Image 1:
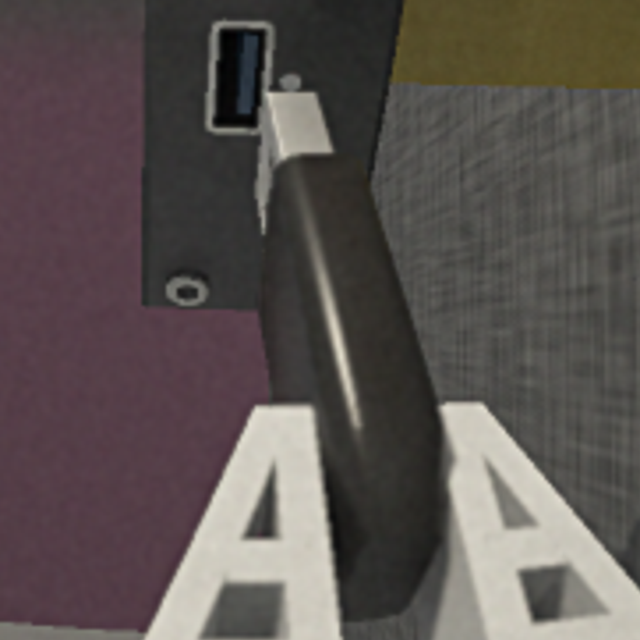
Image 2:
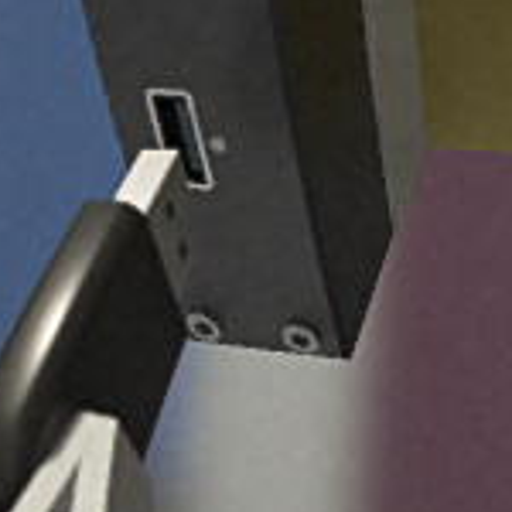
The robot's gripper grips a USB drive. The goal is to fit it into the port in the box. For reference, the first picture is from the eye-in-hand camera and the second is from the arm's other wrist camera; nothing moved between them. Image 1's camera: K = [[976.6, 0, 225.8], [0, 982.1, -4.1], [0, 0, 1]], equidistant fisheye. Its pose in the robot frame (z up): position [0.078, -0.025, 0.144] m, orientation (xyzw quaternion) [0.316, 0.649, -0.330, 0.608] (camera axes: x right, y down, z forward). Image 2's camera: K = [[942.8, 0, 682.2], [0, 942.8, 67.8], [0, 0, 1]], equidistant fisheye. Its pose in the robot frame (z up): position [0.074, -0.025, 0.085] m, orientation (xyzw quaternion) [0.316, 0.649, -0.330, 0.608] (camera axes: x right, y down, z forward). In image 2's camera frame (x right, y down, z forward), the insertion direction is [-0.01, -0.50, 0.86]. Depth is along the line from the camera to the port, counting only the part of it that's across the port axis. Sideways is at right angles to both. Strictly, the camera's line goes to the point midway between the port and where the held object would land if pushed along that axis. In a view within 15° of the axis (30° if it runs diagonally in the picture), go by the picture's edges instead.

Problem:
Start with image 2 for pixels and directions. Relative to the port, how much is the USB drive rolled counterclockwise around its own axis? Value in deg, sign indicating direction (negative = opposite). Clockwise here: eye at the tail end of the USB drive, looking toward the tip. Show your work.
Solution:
Across its tip, its midline runs from (155, 194) to (192, 196)
Matched to the port, that would run from (155, 194) to (192, 196)
So it's rolled about 0°
=> 0
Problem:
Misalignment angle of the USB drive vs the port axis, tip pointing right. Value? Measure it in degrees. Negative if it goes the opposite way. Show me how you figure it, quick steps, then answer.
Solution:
Tip at (174, 195)
30 mm back along its center line: (73, 414)
If it were straight, that would be at (47, 409)
The difference has a component of 25.2 px right
At about 11.75 px/mm, that's 25.2 / 11.75 = 2.1 mm
Its tail end leans asin(2.1 / 30) = 4° that way, so its tip points left
=> -4
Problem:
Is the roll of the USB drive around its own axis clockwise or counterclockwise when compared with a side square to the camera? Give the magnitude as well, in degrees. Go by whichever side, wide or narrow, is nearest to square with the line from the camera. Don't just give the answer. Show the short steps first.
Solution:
Across its tip, its midline runs from (155, 194) to (192, 196)
Square to the camera, that would run from (156, 185) to (192, 205)
So it's rolled about 36° counterclockwise
=> Counterclockwise, 36°
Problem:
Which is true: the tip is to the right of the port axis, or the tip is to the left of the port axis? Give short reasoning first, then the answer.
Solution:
Tip at (174, 195), port at (179, 140)
Gap along the axis ≈ 10.0 mm
Pushed straight in, it lands at (208, 142)
Its miss has a component of 25.2 px right
Scale that way ≈ 8.58 px/mm
Offset = 25.2 / 8.58 = 2.9 mm
=> Right
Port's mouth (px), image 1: (239, 79)
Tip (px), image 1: (284, 143)
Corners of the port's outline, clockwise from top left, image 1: (218, 25), (268, 28), (258, 129), (212, 127)
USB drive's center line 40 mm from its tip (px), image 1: (376, 537)
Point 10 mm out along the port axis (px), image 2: (143, 192)
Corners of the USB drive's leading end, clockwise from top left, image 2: (141, 148), (179, 149), (205, 239), (169, 237)
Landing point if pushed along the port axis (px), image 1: (278, 80)
